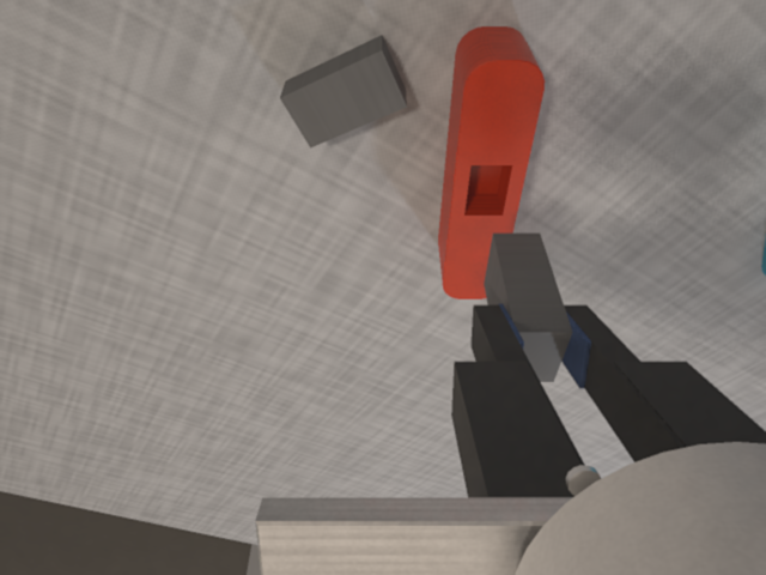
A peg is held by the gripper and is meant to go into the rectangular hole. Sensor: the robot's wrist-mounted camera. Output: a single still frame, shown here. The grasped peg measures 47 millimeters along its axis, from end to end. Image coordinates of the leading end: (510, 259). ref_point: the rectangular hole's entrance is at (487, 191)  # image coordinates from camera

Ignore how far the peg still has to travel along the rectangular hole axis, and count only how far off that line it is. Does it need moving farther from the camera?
No.

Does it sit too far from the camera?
Yes.

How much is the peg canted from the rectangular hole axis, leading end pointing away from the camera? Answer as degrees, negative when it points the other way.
0

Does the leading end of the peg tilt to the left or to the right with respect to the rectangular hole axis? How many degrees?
0°

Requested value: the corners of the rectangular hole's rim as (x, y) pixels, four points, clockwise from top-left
(470, 165), (512, 165), (502, 215), (464, 215)

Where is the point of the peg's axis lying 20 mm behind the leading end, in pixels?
(520, 297)

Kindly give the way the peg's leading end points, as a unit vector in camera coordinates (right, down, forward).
[0.00, -0.71, 0.71]

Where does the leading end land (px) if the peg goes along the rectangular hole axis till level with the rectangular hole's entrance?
(493, 191)

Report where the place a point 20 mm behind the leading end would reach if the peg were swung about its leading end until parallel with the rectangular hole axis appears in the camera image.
(520, 297)
